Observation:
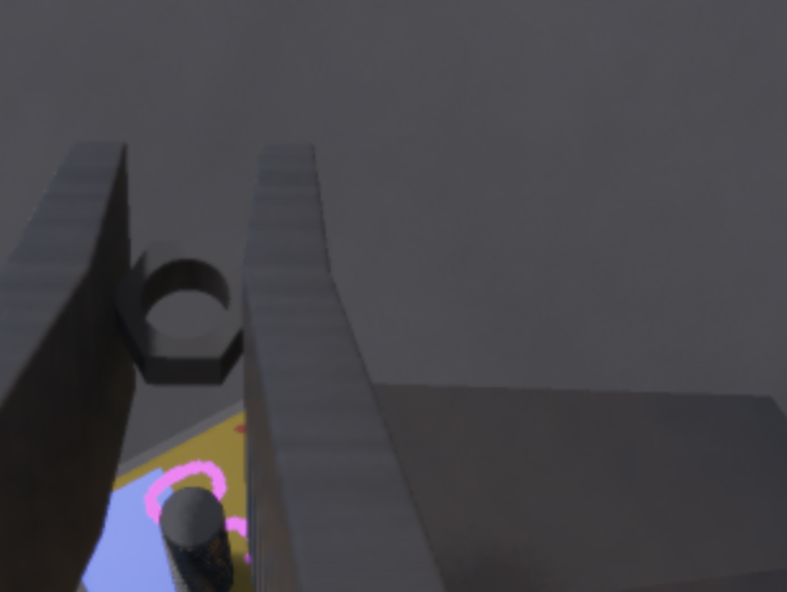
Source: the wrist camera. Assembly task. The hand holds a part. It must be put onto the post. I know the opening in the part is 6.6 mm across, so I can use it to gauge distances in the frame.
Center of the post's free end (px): x=191, y=516
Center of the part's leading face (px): x=187, y=329
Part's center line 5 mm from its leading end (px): x=185, y=298
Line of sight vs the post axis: 22°
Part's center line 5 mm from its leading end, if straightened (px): x=182, y=298
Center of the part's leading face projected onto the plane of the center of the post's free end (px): x=218, y=505

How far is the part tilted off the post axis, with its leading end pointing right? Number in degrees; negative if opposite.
-3

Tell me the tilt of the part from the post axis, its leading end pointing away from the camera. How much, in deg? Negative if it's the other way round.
1

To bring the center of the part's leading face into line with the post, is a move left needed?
Yes

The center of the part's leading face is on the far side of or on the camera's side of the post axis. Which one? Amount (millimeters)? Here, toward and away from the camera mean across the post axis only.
Far side, 0.4 mm
